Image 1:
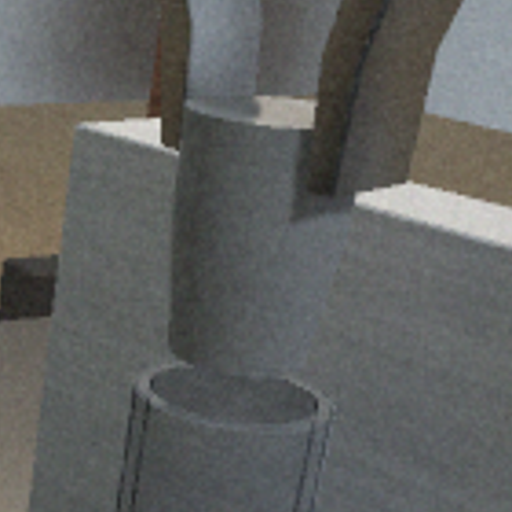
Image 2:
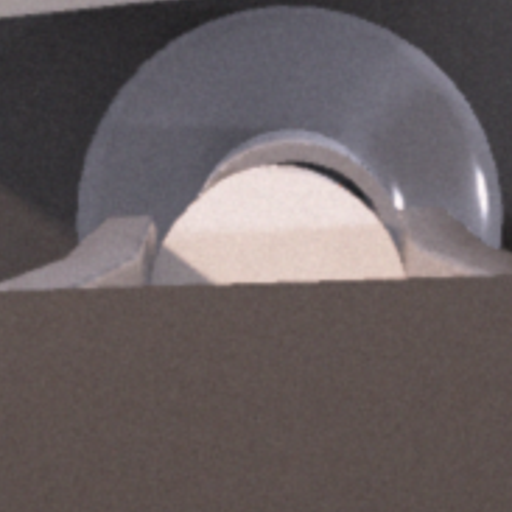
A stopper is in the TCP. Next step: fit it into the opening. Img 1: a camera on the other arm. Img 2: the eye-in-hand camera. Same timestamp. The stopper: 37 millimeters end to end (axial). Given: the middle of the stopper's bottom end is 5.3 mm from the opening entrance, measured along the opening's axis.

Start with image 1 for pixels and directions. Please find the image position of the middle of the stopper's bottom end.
(235, 354)
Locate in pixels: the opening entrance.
(233, 393)
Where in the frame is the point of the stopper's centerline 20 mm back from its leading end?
(257, 226)
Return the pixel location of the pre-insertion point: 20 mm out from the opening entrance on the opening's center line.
(255, 266)
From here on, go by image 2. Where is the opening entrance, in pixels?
(294, 255)
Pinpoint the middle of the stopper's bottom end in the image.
(276, 250)
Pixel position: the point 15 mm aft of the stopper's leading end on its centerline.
(276, 268)
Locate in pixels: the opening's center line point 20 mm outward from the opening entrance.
(297, 279)
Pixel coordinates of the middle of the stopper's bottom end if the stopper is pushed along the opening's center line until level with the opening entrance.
(275, 245)
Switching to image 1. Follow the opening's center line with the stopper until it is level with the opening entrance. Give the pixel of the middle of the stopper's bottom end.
(229, 386)
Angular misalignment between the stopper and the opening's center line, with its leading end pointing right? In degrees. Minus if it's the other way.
0
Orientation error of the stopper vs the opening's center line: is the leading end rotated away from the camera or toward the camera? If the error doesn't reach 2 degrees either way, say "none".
none
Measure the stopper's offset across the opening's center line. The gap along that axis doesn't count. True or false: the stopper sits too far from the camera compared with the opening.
True
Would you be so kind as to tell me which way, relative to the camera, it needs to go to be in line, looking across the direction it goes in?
Toward the camera
